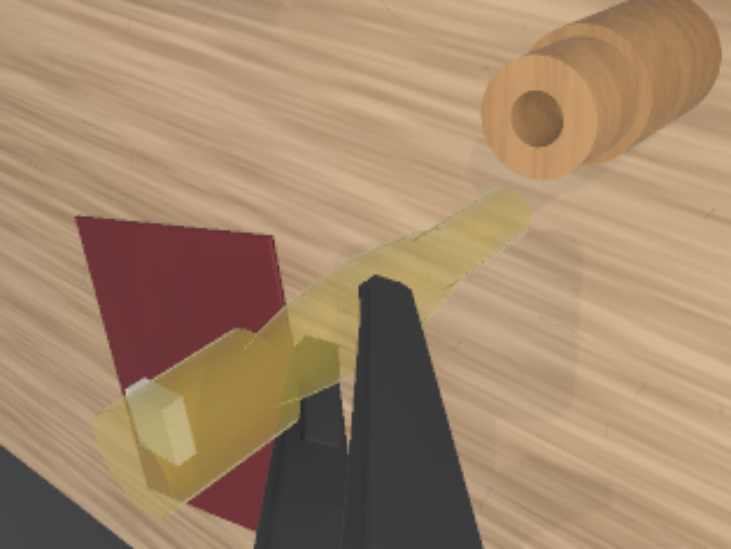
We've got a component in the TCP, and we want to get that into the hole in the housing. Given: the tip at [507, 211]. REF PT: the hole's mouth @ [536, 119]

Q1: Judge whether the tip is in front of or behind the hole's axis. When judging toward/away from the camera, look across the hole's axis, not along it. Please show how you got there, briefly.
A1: Tip at [507, 211], hole at [536, 119]
Gap along the axis ≈ 21.4 mm
Pushed straight in, it lands at [574, 170]
Its miss has a component of 8.3 px toward the viewer
Scale that way ≈ 5.68 px/mm
Offset = 8.3 / 5.68 = 1.5 mm
Final answer: In front
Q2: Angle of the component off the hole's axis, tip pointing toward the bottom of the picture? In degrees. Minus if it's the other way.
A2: -2
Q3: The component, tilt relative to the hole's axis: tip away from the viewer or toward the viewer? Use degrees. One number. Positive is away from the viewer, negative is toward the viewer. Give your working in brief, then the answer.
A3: If it were straight, the component would be seen about 35° from end-on
It's seen about 41° from end-on
Its back end leans 41 - 35 = 6° away from the viewer, so its tip points toward the viewer
Final answer: -6
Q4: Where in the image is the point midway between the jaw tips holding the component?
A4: [348, 315]
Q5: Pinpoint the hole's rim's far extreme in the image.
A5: [514, 132]
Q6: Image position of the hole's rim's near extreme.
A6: [559, 105]
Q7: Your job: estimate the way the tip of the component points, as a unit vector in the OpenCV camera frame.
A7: [0.70, -0.45, 0.55]
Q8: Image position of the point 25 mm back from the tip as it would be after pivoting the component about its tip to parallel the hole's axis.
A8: [410, 272]
